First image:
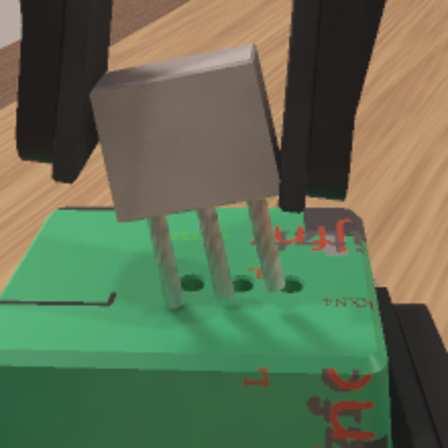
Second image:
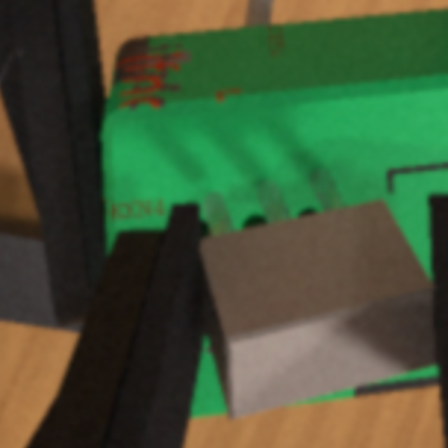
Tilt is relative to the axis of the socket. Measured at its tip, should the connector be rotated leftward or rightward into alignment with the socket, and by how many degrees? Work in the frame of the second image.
Rightward, 10°
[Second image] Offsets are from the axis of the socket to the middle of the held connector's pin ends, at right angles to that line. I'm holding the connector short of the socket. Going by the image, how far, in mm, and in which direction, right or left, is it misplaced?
1.4 mm, right
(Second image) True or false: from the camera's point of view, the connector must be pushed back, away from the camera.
True
